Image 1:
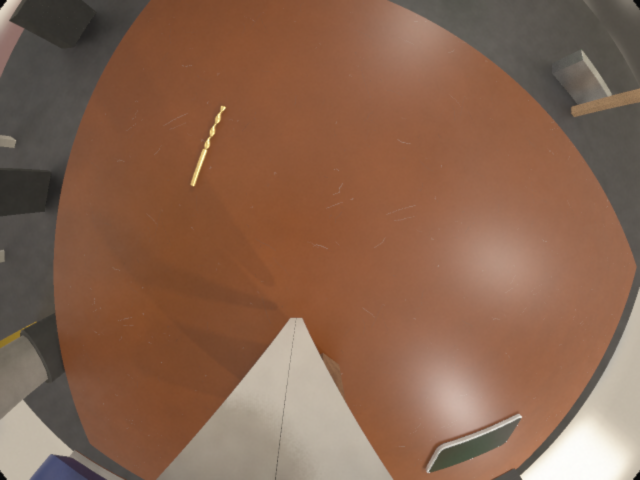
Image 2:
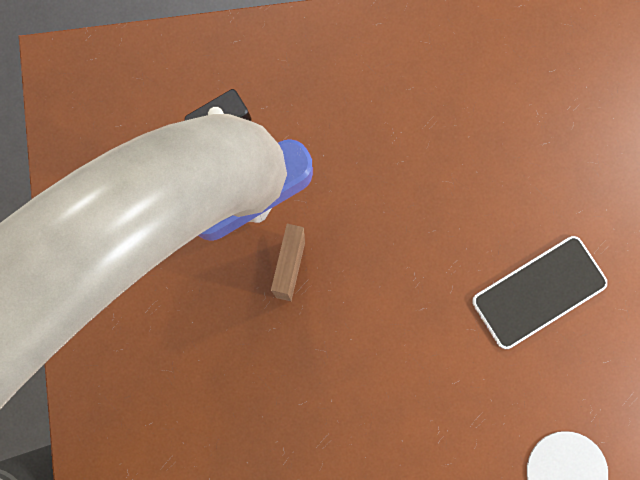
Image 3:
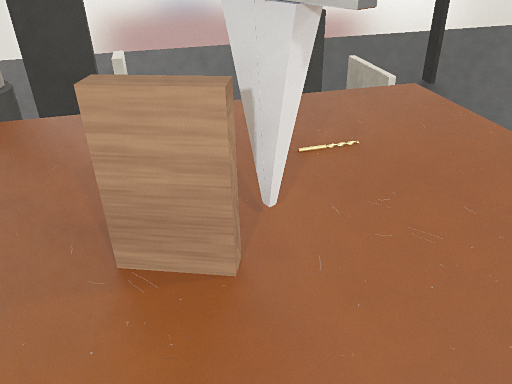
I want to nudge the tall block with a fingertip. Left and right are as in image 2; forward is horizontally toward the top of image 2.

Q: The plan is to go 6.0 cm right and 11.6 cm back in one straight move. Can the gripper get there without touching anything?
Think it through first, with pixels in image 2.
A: Path of the gripper's tip: (261, 219) to (315, 324)
Height above the table: 1.4 cm to 1.4 cm
After 2.8 cm, a finger hits the tall block at (287, 223).
Answer: No
